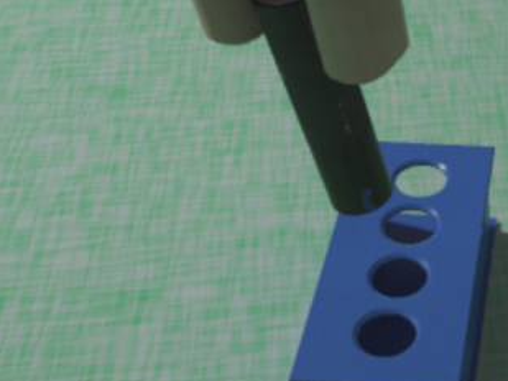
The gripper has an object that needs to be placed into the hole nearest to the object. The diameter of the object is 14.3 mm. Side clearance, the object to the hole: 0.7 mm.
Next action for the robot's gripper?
Tilt the object's top 8 deg right and 2 deg to the near side, pivoting on its leading end. Move the object 0.6 mm to the near side. Then guide it straight in.
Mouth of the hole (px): (386, 332)
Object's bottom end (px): (362, 195)
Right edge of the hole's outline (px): (416, 327)
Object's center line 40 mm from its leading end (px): (304, 34)
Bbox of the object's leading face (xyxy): [331, 175, 393, 217]
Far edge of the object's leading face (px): (359, 176)
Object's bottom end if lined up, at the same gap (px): (363, 197)
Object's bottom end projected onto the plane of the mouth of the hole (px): (385, 331)
